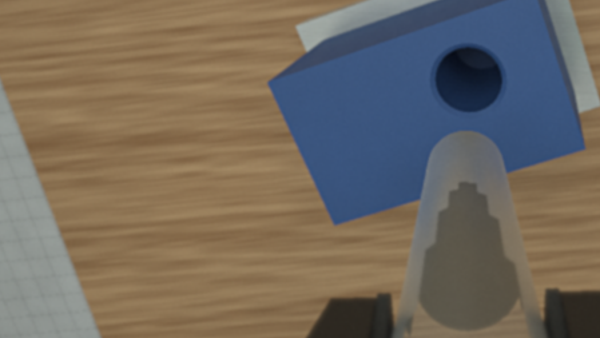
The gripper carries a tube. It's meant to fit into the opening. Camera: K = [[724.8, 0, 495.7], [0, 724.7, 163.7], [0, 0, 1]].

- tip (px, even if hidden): (465, 166)
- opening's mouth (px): (468, 81)
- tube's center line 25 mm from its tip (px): (466, 199)
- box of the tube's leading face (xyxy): [431, 133, 499, 199]
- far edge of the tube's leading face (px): (457, 198)
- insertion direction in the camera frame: [0.05, -0.37, 0.93]
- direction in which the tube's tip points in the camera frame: [-0.05, -0.23, 0.97]
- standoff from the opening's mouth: 45.9 mm
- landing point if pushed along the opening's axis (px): (480, 104)
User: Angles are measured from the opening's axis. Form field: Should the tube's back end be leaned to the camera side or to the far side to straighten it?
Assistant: The back end should be leaned 9° to the far side.
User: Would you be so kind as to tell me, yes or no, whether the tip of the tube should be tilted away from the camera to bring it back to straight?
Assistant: No
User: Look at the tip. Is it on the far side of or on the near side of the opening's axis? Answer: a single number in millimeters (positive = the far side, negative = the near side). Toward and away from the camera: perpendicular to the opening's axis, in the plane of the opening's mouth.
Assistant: 5.1
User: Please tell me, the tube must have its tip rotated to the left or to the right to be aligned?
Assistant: To the right.
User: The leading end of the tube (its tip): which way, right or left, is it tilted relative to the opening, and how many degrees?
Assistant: Left, 3°
